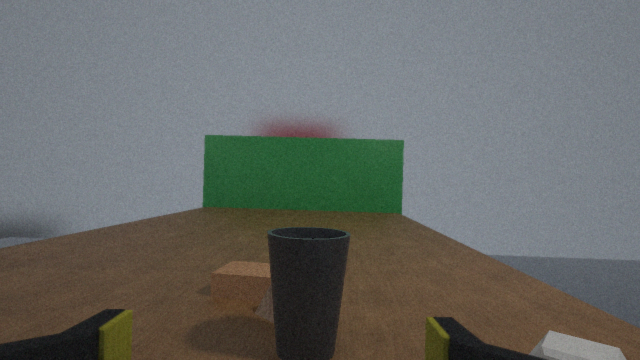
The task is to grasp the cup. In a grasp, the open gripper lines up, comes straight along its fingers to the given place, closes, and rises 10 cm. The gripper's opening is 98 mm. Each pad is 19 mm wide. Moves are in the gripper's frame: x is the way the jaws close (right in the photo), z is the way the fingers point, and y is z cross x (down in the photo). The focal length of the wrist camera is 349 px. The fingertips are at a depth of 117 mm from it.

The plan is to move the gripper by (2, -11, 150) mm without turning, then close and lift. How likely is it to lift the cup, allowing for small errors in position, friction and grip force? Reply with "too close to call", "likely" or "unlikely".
too close to call

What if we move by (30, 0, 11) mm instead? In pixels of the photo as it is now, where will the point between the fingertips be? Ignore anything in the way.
(364, 329)

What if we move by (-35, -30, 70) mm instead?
(228, 222)

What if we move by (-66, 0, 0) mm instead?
(80, 336)
